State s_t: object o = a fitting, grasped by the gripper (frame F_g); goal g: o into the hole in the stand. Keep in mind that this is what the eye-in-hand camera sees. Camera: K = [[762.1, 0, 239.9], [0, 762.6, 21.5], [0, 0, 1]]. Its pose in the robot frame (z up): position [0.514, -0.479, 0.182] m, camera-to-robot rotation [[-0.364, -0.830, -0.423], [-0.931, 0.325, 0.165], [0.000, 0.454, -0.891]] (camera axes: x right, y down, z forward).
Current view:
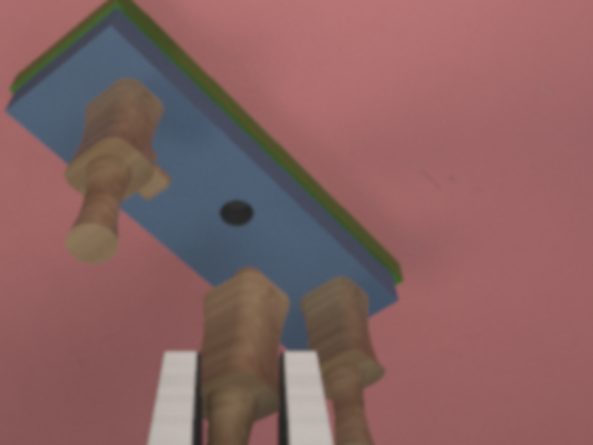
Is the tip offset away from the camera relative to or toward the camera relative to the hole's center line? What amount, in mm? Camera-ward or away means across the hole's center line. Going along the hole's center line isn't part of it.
Toward, 3.2 mm
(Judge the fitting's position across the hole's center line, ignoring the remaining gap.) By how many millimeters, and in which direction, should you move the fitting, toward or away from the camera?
3.2 mm away from the camera
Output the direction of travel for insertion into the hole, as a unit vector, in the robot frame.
[0.00, 0.00, -1.00]
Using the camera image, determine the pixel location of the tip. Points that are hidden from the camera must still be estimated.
(249, 278)
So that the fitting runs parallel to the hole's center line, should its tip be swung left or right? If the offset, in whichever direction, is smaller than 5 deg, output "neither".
Left
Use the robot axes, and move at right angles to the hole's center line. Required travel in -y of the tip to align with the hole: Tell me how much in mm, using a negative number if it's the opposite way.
-3.6
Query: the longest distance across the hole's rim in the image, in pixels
33 px
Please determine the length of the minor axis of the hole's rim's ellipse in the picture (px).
25 px
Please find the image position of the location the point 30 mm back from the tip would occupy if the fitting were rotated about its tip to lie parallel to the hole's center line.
(251, 414)
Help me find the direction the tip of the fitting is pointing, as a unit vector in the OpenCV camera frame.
[0.11, -0.50, 0.86]
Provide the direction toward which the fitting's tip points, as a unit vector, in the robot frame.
[0.01, -0.12, -0.99]
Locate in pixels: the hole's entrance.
(236, 213)
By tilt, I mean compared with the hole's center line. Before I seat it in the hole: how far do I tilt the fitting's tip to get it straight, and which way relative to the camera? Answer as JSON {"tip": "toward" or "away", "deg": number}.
{"tip": "away", "deg": 3}
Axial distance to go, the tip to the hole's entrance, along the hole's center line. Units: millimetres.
22.9 mm
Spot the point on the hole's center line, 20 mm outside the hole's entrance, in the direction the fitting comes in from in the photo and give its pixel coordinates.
(236, 279)
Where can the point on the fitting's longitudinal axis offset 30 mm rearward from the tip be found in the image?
(230, 418)
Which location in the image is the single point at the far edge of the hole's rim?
(236, 225)
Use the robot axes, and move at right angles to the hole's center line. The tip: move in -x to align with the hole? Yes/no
Yes
